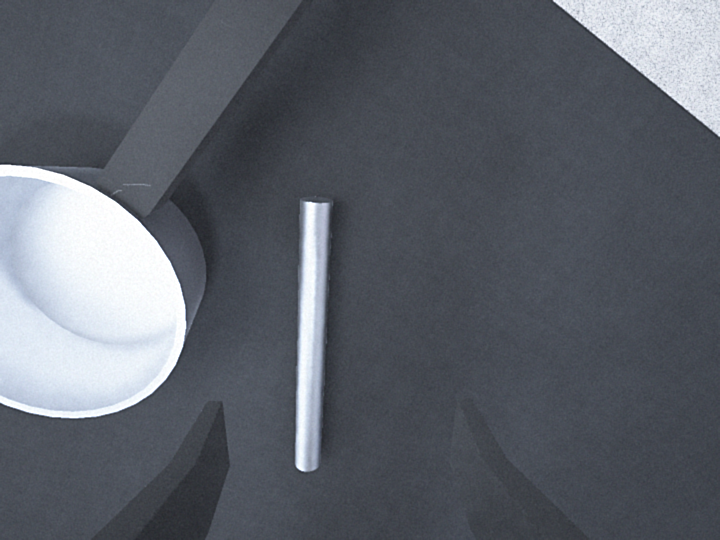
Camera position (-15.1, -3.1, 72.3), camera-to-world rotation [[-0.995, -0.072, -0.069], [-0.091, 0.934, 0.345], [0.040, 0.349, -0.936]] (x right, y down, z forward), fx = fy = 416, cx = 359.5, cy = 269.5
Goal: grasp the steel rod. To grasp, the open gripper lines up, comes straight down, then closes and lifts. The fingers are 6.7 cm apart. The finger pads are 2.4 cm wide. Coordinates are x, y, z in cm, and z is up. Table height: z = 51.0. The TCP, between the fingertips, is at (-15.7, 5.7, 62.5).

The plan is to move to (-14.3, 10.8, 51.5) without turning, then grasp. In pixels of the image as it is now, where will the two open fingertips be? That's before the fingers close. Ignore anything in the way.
(251, 367) and (367, 366)

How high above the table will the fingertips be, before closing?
0.5 cm

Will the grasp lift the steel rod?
Yes.

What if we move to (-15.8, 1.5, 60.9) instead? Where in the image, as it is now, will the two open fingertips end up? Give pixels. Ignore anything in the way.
(237, 279) and (465, 280)

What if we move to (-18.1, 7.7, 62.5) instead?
(304, 487) and (515, 483)

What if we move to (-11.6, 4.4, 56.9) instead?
(157, 302) and (325, 302)
